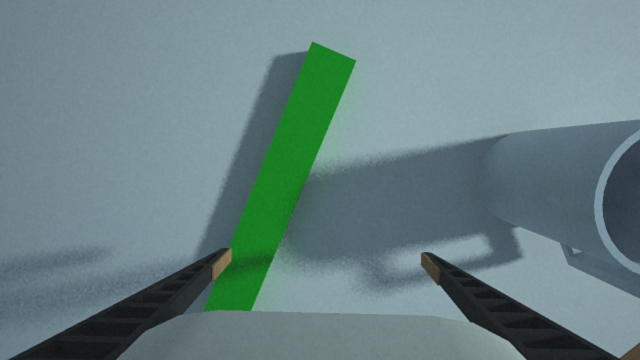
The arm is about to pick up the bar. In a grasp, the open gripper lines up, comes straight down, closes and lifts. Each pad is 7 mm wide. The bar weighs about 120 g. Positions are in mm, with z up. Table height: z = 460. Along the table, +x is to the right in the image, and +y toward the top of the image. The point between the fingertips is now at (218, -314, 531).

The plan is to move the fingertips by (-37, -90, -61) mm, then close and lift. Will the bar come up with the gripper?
No
